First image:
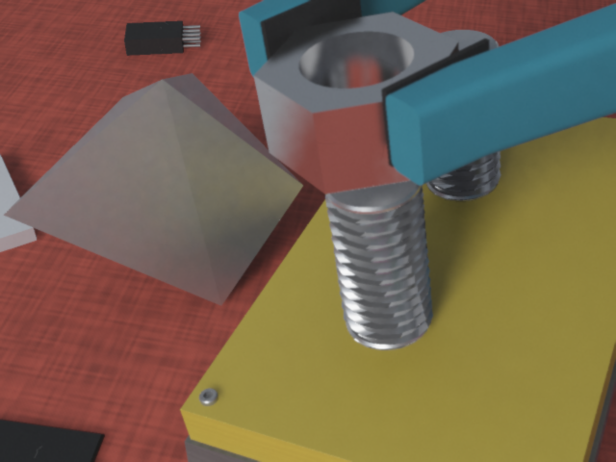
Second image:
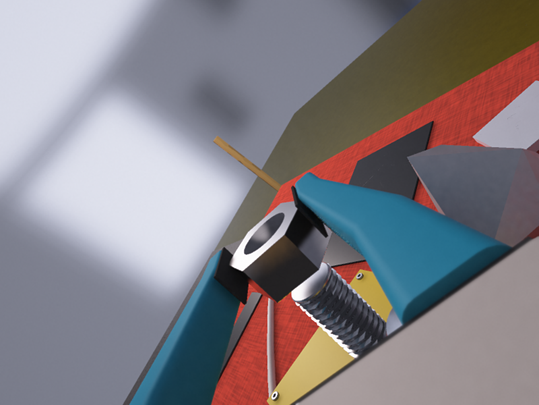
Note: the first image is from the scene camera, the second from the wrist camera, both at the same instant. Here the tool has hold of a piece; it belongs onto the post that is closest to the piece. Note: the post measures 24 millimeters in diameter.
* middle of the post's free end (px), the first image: (372, 179)
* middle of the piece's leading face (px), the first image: (365, 138)
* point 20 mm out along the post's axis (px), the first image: (363, 106)
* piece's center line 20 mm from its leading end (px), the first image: (356, 60)
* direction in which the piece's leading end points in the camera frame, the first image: [0.14, 0.77, 0.62]
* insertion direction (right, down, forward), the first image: [0.14, 0.77, 0.62]
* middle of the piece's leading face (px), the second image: (294, 263)
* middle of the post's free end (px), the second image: (309, 280)
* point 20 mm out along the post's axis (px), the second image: (279, 252)
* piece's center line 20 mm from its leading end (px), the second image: (264, 233)
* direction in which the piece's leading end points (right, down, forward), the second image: [0.69, 0.69, 0.23]
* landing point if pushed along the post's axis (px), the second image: (311, 279)
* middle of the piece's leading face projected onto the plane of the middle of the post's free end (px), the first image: (369, 177)

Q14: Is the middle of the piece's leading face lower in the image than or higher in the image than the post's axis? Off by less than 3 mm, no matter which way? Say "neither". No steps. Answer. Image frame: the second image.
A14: neither

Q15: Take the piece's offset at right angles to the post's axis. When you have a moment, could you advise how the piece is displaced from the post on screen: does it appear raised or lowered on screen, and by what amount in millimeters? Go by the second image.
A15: Raised, 0.9 mm

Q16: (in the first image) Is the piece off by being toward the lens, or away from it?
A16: Away from the lens, 0.8 mm.
